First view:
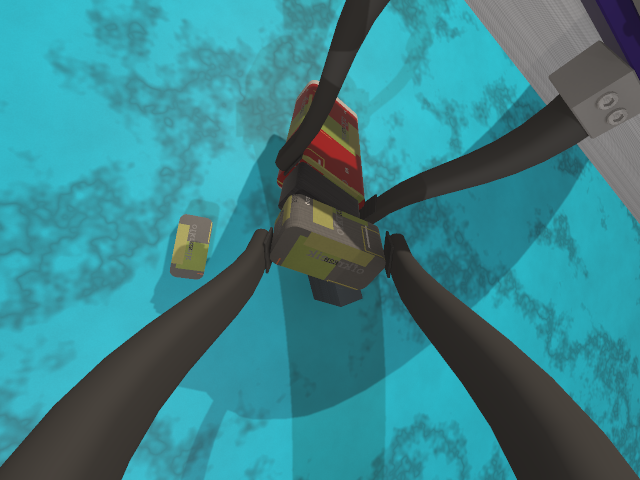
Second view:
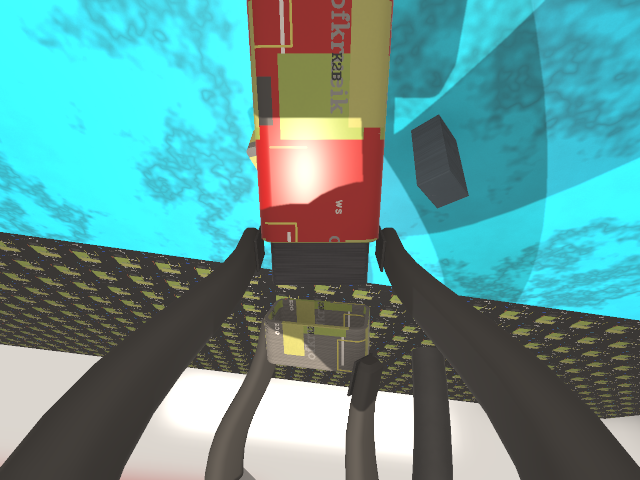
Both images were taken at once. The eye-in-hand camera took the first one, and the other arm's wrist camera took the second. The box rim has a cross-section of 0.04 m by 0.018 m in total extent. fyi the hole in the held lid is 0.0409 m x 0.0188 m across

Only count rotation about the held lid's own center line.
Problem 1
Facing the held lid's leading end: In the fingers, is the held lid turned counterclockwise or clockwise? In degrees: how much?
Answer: Counterclockwise, 27.0°

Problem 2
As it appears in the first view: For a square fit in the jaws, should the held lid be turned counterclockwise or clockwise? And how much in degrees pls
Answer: Counterclockwise, 27.0°
